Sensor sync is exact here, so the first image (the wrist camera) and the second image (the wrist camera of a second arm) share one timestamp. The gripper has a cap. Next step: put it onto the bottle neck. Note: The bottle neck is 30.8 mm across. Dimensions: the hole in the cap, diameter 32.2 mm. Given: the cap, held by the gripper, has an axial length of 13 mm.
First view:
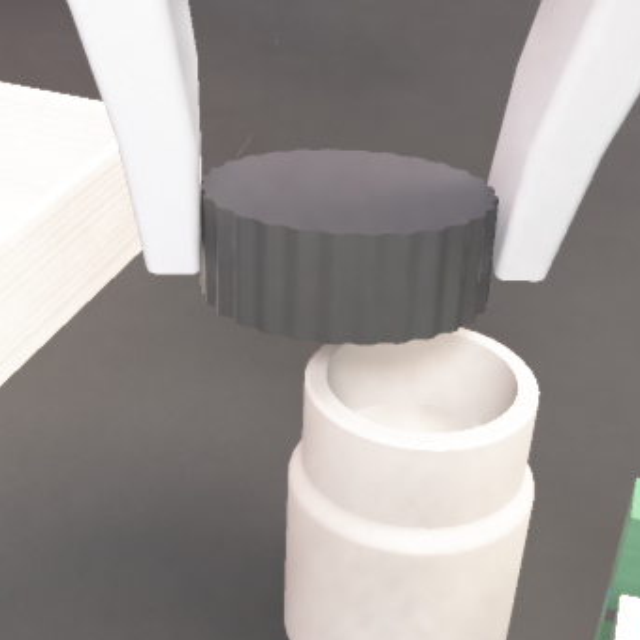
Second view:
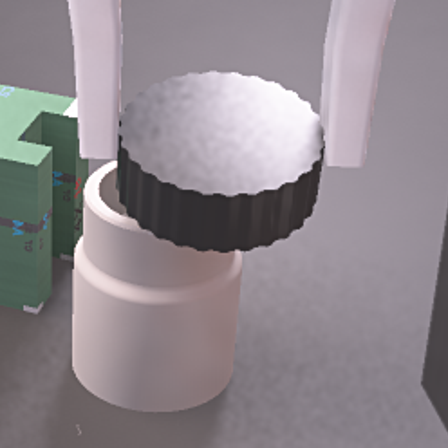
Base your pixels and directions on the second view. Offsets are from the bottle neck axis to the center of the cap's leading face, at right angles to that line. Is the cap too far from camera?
No

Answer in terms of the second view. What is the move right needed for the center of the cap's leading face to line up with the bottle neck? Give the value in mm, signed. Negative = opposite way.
-10.4

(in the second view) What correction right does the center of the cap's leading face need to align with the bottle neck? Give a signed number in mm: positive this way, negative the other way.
-10.4

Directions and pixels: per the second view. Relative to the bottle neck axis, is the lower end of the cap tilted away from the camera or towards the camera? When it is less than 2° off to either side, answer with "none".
away
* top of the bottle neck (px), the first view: (422, 377)
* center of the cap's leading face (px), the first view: (344, 290)
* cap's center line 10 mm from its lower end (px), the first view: (348, 214)
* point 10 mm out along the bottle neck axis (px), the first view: (429, 309)
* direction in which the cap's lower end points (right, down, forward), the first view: [-0.05, 0.84, 0.54]
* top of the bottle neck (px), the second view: (161, 190)
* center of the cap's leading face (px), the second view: (215, 187)
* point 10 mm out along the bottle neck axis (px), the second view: (164, 146)
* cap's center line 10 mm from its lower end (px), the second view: (219, 145)
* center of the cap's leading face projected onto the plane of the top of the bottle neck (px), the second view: (213, 218)
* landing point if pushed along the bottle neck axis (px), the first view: (342, 337)
